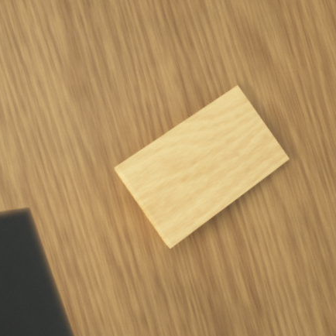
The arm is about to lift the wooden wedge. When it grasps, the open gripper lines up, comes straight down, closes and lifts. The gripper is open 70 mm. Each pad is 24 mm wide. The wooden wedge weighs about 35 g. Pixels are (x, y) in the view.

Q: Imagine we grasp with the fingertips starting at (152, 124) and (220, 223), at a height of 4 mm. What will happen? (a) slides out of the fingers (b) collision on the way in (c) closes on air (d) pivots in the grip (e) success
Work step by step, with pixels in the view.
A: Way in: clear.
The fingers overlap it by 13 mm from their tips.
Width at the pads: 52 mm
Once gripped, the pads press on it head-on.
Weight: about 35 g
Center of mass: (187, 174), 0 mm horizontally from the middle of where it's gripped
The pads can hold that.
Answer: e
